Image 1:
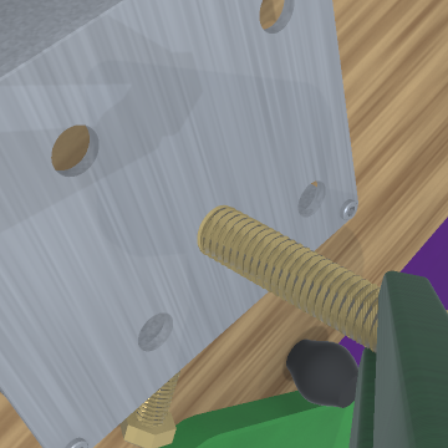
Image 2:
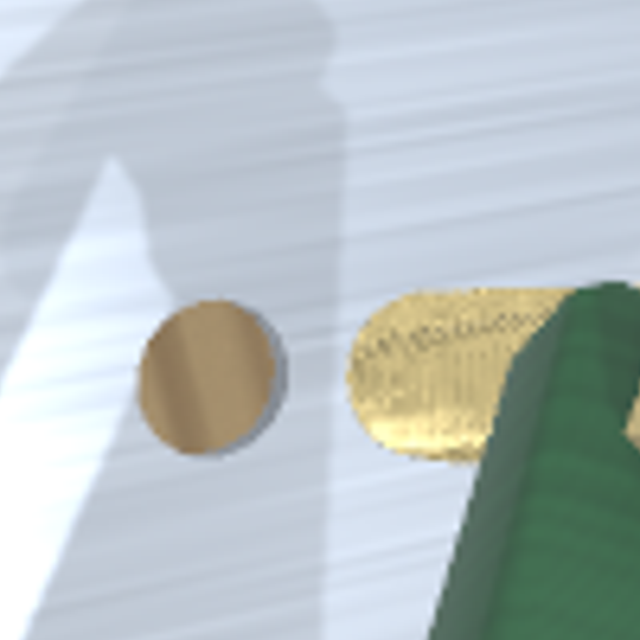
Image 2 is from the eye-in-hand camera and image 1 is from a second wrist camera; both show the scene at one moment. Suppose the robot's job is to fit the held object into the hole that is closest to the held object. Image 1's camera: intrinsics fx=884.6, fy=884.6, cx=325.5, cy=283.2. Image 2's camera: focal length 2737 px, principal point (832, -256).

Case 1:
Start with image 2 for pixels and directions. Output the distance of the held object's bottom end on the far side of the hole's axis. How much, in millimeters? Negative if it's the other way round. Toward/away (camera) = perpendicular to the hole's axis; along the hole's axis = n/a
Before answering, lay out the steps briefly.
Image 2: tip at (422, 373), hole at (213, 378)
Image 1: tip at (215, 229), hole at (75, 151)
Let g be the gap along the axis, d the offset away from image 2's camera, and s the offset downward in image 2
s ≈ -3.1 mm
In image 2 it looks 11.8 mm out along the axis: 0.31 g + 0.95 d + 0.02 s = 11.8
In image 1 it looks 27.3 mm out along the axis: 0.67 g + 0.49 d - 0.56 s = 27.3
Solving: g = 38.1 mm, d = 0.0 mm
Answer: 0.0
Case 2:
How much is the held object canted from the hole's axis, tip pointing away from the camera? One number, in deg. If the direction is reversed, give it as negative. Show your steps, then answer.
If it were straight, the held object would be seen about 22° from end-on
It's seen about 21° from end-on
Its back end leans 22 - 21 = 1° nearer to the camera, so its tip points further from the camera
Answer: +1
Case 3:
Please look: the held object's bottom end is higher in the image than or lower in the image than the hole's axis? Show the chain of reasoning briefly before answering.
Tip at (422, 373), hole at (213, 378)
Gap along the axis ≈ 38.1 mm
Pushed straight in, it lands at (226, 335)
Its miss has a component of 44.5 px toward the top of the picture
Scale that way ≈ 14.43 px/mm
Offset = 44.5 / 14.43 = 3.1 mm
Answer: higher
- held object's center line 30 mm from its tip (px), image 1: (345, 301)
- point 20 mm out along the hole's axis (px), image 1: (138, 192)
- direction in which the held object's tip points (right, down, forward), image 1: [-0.77, -0.42, 0.48]
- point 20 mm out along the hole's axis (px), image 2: (306, 400)
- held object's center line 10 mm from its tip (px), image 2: (484, 377)
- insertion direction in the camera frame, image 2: [-0.50, 0.13, 0.86]
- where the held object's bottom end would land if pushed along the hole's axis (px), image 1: (88, 148)
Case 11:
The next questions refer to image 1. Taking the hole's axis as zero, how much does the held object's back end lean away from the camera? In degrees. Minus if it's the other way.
+1
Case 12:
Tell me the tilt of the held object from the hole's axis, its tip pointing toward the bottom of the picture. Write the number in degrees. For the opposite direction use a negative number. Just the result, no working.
+3
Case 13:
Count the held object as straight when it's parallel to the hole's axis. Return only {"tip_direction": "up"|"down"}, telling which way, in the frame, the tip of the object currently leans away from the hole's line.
{"tip_direction": "down"}
